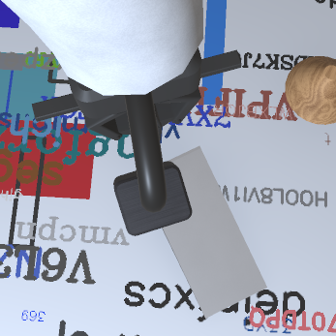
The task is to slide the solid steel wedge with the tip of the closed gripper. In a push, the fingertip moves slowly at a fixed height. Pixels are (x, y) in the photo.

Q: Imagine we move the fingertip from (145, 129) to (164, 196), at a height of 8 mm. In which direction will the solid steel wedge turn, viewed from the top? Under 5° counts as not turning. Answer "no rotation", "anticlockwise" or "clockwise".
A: anticlockwise
